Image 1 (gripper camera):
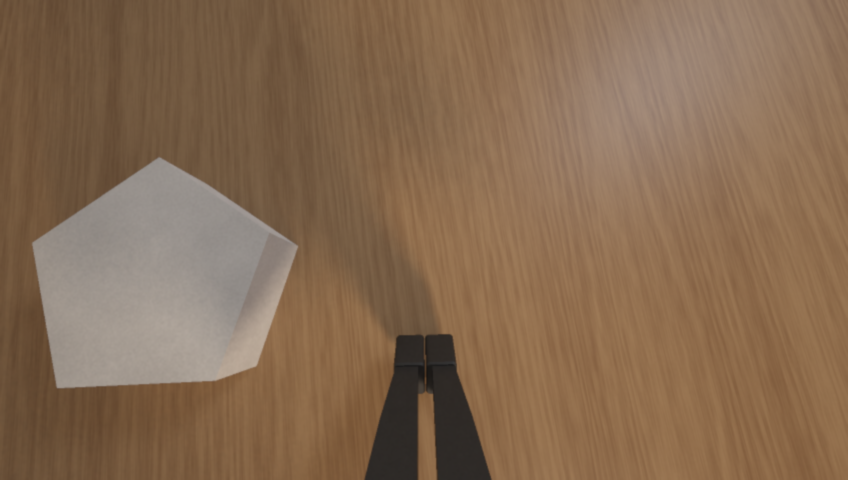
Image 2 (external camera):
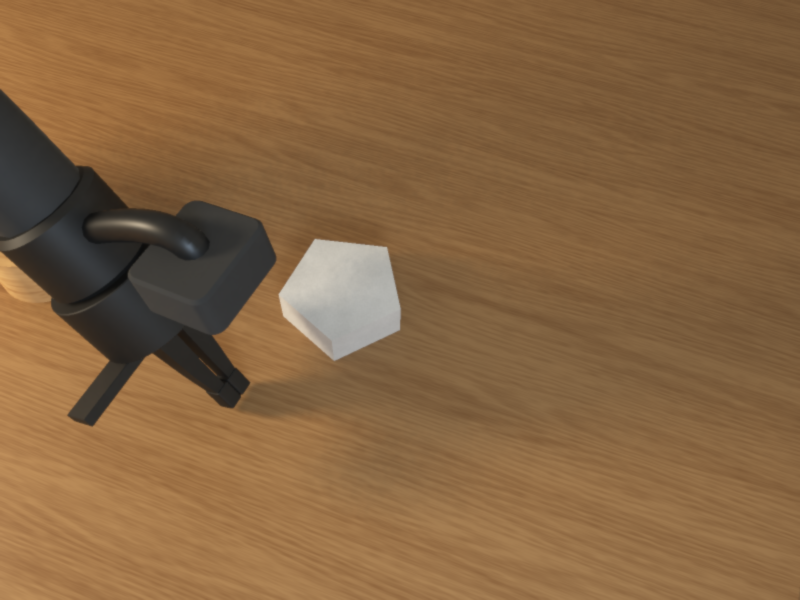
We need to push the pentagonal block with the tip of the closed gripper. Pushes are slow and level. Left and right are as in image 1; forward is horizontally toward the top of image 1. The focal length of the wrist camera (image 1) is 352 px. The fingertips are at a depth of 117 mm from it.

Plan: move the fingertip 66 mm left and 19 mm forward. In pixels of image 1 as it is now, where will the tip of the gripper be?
(231, 292)

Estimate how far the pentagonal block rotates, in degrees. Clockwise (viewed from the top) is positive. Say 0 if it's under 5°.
0

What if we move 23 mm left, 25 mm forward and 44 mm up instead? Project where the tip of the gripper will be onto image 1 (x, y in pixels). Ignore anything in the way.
(321, 254)

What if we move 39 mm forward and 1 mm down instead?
(423, 235)
